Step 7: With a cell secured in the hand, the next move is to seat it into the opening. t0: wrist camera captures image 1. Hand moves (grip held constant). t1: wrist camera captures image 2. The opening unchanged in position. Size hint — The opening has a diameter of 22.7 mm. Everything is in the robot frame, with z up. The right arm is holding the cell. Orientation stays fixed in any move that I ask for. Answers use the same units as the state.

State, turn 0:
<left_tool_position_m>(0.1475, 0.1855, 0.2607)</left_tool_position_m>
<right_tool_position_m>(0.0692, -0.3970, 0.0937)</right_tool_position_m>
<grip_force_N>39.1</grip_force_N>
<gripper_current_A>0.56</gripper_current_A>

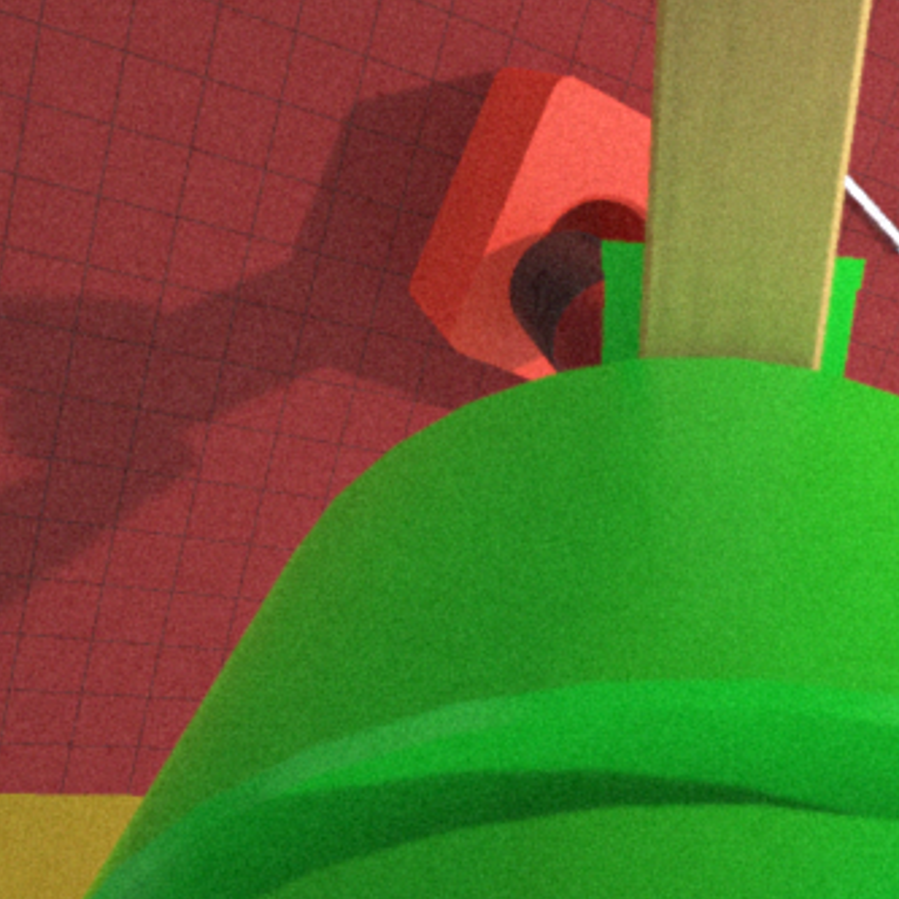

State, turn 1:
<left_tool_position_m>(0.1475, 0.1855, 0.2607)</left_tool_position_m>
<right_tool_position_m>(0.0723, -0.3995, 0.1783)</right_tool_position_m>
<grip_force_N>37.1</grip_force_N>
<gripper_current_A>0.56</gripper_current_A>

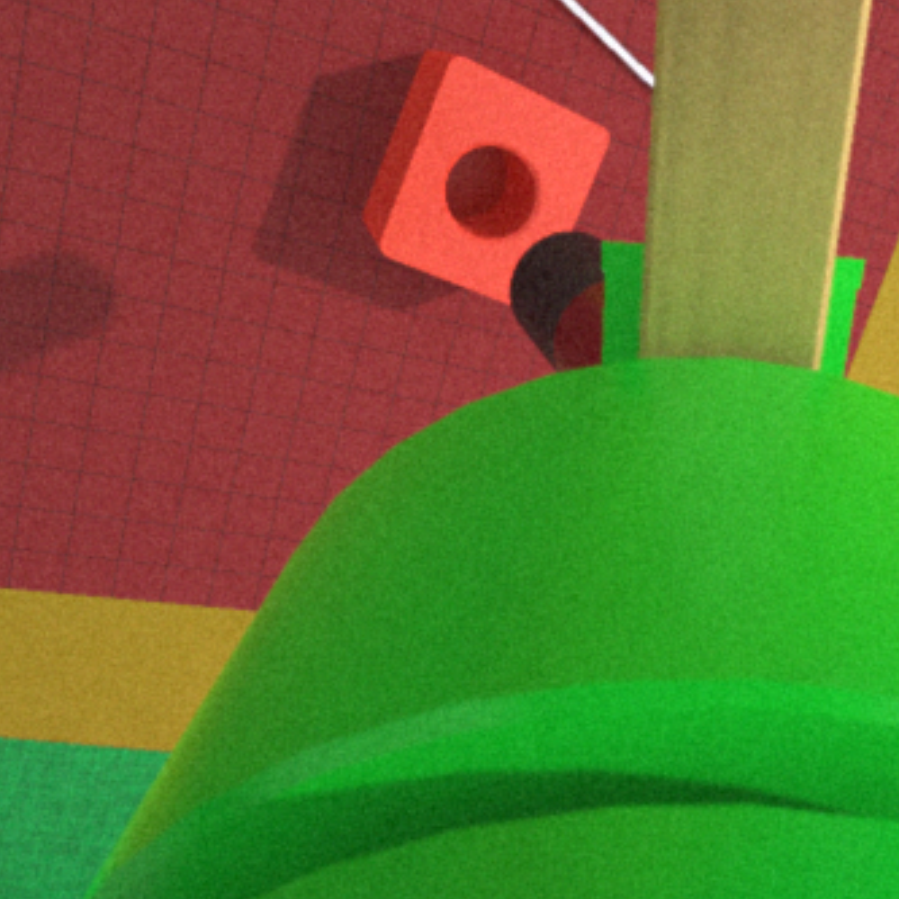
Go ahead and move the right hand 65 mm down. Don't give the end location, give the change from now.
(0.0000, 0.0000, -0.0650)
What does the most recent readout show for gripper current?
0.56 A
